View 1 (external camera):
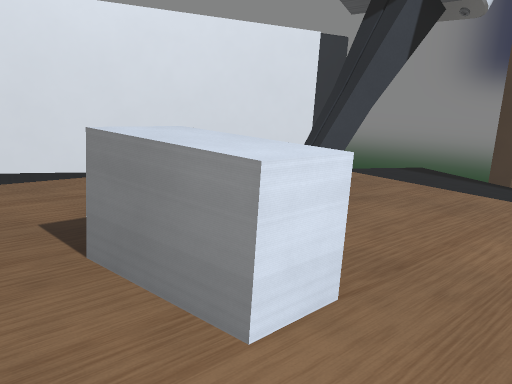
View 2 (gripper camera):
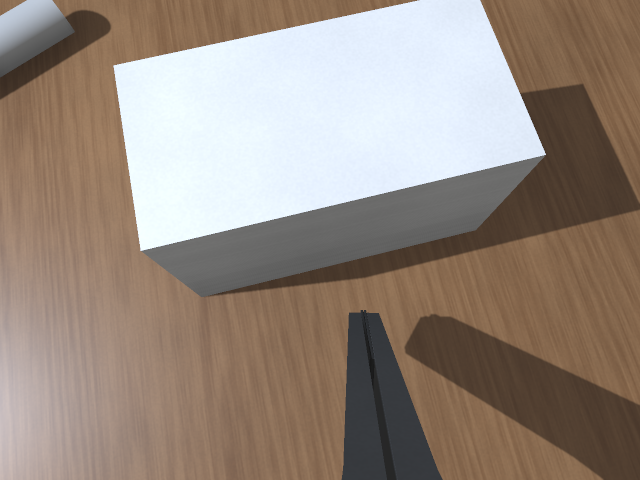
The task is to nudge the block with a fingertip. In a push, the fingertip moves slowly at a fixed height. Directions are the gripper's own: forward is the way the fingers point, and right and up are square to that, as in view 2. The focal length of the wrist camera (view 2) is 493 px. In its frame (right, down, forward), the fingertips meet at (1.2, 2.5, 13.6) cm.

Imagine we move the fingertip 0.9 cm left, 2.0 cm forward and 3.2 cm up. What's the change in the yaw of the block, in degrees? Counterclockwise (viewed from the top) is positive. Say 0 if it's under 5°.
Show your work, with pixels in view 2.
The push goes from (362, 331) to (332, 204).
In view 2, it goes mostly up.
The center of mass is at (322, 160). Projected to the push's height, it's at (322, 169).
The push's line passes through the center of mass.
Pushing up, through the center of mass, slides it with almost no turn.
Answer: 0

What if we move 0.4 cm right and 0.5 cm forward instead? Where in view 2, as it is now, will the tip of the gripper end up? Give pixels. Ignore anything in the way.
(375, 323)
